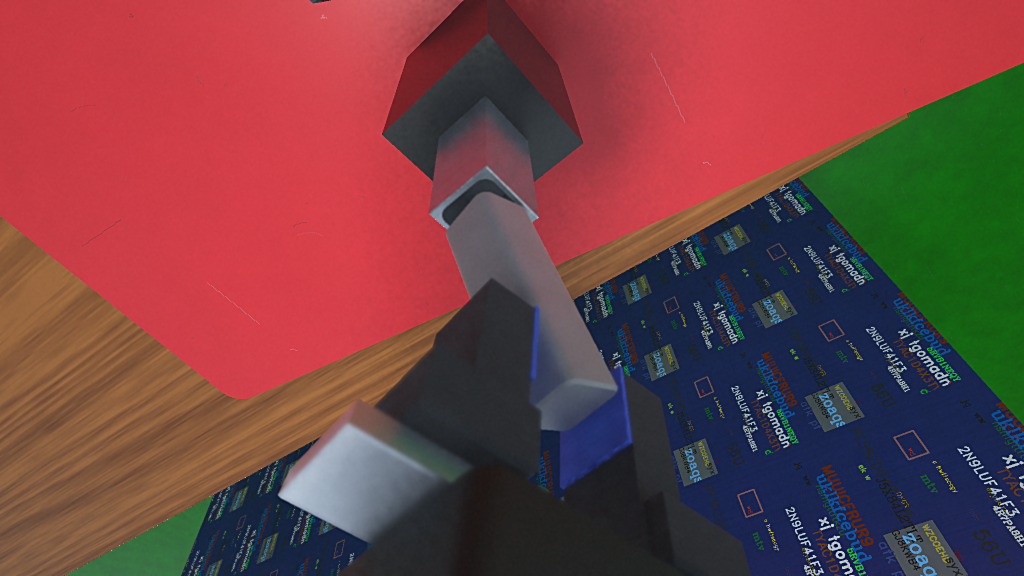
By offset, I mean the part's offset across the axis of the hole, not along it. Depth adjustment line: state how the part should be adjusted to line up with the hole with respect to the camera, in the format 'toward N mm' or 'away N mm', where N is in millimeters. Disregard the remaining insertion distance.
away 1 mm
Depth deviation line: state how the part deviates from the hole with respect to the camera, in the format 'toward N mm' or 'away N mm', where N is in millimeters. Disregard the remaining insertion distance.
toward 1 mm
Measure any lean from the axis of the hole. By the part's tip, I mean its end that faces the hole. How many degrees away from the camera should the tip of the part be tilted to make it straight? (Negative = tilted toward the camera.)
12.5°
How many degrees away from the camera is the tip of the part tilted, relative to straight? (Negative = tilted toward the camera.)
-12.5°
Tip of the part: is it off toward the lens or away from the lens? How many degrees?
Toward the lens, 12.5°
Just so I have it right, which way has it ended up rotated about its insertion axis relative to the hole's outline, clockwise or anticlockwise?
Anticlockwise
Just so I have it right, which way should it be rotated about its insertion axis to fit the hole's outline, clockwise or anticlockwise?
Clockwise
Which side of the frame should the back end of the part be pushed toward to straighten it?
Left
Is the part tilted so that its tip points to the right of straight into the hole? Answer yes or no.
no
